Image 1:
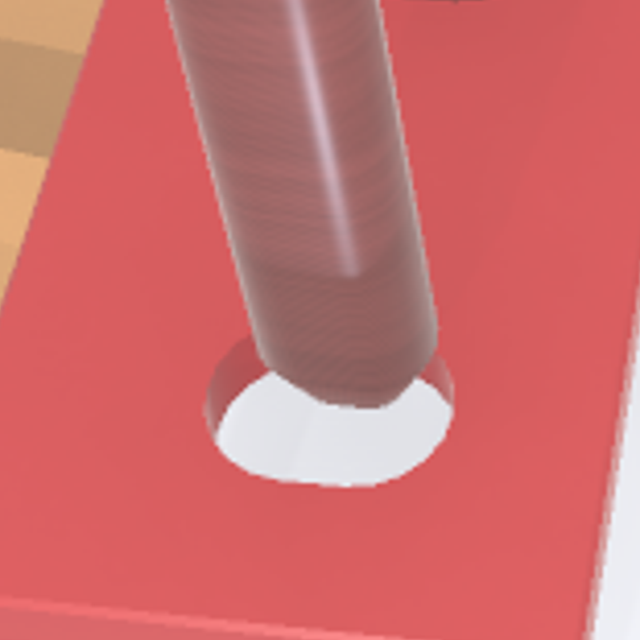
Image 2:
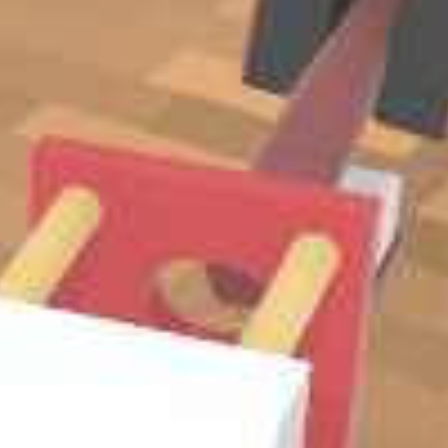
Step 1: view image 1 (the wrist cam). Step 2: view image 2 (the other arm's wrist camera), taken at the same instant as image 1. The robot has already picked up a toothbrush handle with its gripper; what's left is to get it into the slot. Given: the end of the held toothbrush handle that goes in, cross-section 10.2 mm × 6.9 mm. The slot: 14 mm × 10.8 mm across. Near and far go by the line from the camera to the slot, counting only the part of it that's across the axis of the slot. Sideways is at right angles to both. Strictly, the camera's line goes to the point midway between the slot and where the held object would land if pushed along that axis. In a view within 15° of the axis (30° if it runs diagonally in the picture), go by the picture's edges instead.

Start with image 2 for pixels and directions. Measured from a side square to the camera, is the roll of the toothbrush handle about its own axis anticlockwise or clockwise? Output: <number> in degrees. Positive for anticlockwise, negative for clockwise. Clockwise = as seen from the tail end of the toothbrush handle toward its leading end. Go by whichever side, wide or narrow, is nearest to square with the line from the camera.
-22

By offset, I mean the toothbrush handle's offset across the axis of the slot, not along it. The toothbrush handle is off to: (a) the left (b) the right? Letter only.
b

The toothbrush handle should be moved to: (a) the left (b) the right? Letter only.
a

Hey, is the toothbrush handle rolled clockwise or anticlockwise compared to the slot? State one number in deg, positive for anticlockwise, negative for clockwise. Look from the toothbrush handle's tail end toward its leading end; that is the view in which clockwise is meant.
-3

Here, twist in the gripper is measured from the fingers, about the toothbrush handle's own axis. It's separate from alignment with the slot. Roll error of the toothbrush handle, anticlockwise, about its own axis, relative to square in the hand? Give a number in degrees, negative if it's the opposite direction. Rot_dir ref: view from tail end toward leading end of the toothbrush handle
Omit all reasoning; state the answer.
-9

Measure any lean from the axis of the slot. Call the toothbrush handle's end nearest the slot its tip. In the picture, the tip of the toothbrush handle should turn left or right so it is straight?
left

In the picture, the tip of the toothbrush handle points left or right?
right

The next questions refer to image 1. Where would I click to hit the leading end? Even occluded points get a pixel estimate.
x=356, y=375

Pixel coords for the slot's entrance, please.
x=329, y=400

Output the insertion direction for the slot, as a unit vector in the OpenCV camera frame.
[0.01, 0.68, 0.74]

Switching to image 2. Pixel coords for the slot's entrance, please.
x=221, y=286

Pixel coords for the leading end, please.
x=238, y=289

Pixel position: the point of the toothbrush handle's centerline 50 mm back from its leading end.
x=340, y=85

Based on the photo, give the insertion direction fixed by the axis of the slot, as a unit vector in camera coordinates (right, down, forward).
[-0.36, 0.57, -0.74]

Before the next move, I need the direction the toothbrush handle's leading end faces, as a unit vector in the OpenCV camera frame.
[-0.33, 0.58, -0.74]

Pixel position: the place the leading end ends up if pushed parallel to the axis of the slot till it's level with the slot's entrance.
x=234, y=296

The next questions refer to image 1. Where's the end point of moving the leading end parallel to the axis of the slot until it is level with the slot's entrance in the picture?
x=358, y=389
